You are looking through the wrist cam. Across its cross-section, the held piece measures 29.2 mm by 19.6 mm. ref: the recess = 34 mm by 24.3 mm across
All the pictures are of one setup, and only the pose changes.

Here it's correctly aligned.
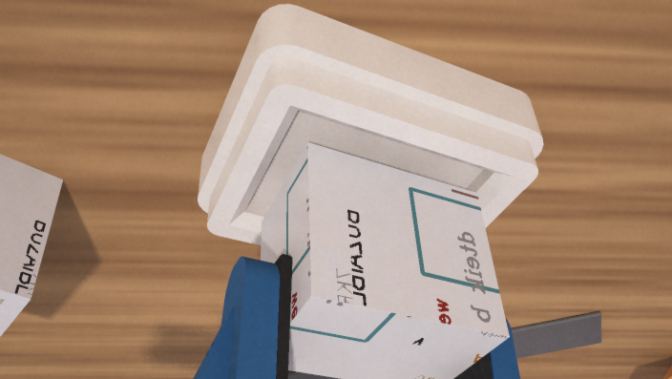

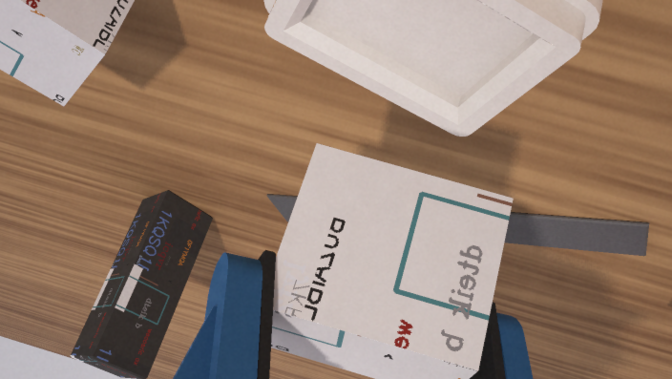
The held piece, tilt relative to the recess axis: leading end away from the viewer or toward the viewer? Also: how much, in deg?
away, 1°
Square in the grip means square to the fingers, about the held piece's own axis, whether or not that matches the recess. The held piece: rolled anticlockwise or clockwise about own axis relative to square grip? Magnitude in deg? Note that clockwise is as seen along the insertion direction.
anticlockwise, 22°
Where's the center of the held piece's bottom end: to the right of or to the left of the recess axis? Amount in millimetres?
right, 6.7 mm
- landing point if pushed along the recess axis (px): (443, 63)

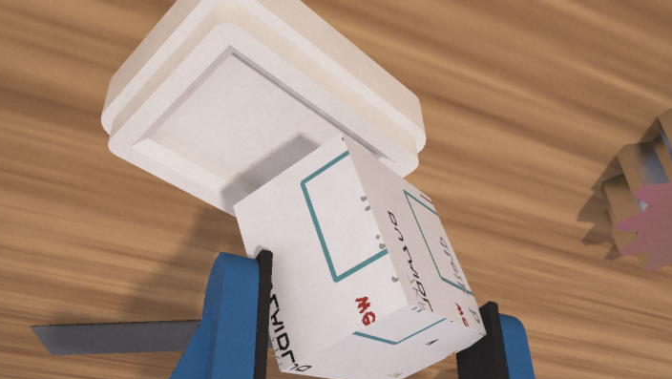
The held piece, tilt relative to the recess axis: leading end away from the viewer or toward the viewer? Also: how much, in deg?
toward, 8°
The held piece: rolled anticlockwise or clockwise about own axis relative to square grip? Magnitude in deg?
clockwise, 30°
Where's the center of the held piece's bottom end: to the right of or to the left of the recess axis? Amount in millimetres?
right, 11.8 mm
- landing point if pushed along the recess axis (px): (335, 132)

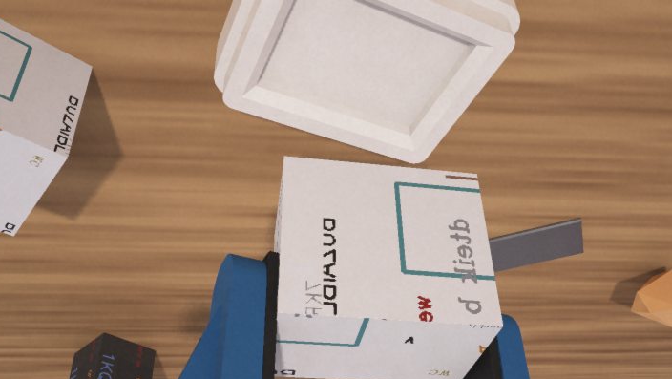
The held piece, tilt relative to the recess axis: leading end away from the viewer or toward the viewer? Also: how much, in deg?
toward, 2°
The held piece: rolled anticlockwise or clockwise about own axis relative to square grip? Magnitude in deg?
anticlockwise, 16°
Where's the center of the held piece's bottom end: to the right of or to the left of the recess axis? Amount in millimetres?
left, 1.4 mm
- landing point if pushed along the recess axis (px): (358, 84)

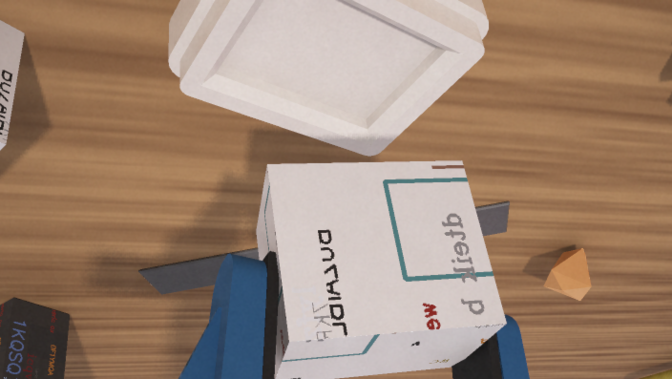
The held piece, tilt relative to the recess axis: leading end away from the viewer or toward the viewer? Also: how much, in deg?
toward, 4°
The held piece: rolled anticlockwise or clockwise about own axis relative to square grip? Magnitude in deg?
anticlockwise, 14°
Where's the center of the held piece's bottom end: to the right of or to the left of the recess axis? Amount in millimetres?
right, 0.5 mm
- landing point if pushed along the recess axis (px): (334, 67)

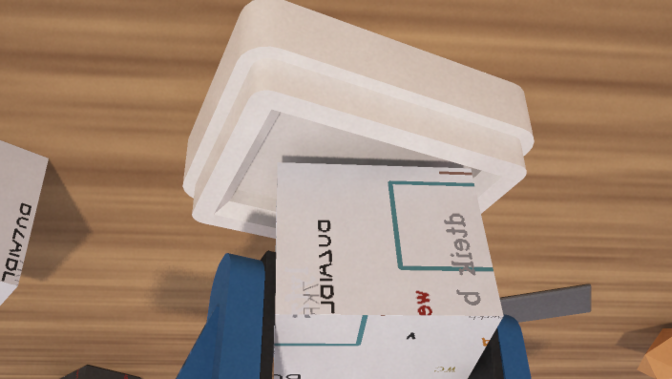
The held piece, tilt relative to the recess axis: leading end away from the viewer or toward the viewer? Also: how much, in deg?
away, 7°
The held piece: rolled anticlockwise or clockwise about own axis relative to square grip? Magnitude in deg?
anticlockwise, 20°
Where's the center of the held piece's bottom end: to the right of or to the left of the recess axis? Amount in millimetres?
right, 2.3 mm
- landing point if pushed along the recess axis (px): (366, 199)

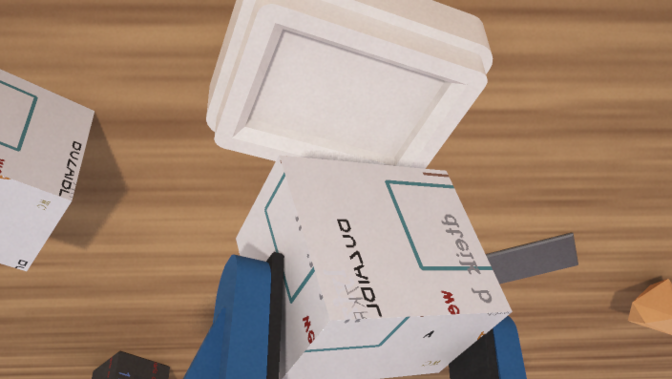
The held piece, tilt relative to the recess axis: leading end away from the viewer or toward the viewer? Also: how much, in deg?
toward, 6°
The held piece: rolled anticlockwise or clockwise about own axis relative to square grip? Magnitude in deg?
0°
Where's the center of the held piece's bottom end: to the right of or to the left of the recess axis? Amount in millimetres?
left, 1.9 mm
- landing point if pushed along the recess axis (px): (333, 82)

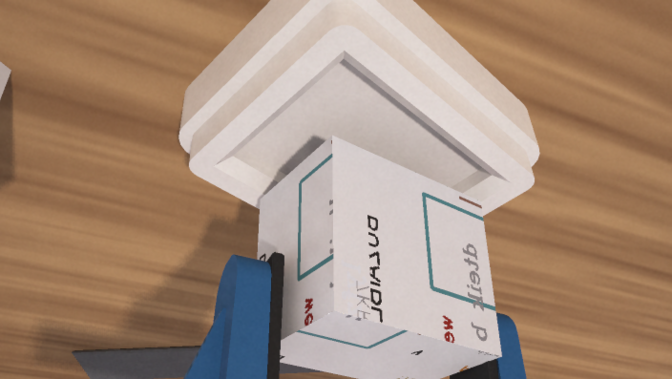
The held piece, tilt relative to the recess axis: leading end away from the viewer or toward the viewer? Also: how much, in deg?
toward, 8°
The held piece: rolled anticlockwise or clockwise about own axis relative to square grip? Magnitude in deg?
clockwise, 11°
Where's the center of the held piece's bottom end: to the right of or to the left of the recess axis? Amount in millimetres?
right, 0.3 mm
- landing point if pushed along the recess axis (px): (370, 189)
